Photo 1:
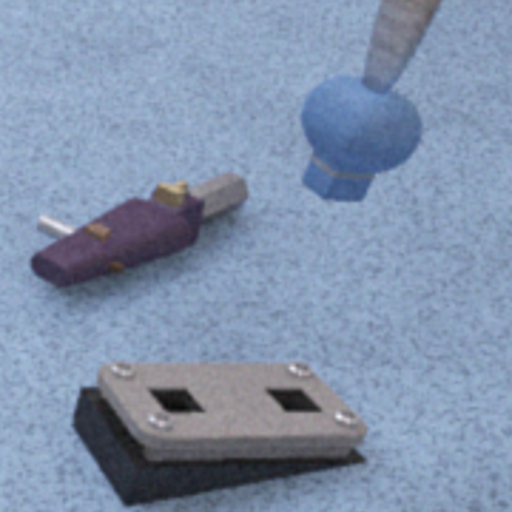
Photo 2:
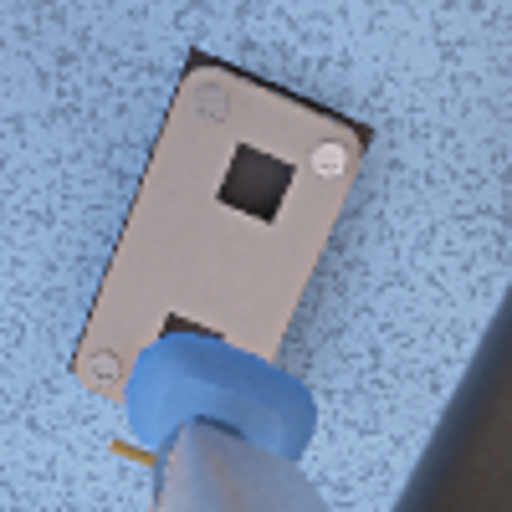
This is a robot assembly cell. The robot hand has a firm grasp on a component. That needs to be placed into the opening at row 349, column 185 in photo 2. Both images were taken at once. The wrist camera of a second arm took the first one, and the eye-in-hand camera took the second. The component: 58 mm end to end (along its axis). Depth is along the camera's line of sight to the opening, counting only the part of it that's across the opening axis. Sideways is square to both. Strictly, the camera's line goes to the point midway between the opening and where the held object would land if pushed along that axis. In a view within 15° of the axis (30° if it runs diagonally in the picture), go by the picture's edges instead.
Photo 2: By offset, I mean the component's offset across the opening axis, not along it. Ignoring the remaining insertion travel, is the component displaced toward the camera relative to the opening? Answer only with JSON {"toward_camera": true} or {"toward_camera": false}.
{"toward_camera": true}

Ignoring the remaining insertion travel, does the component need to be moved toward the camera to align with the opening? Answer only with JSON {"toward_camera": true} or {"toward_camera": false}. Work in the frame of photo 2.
{"toward_camera": false}

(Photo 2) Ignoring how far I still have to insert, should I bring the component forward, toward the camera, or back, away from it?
I should bring it back.

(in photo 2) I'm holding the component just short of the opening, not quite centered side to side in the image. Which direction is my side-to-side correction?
Leftward.

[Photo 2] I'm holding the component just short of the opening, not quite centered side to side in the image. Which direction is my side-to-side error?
Rightward.

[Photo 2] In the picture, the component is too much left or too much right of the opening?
Too much right
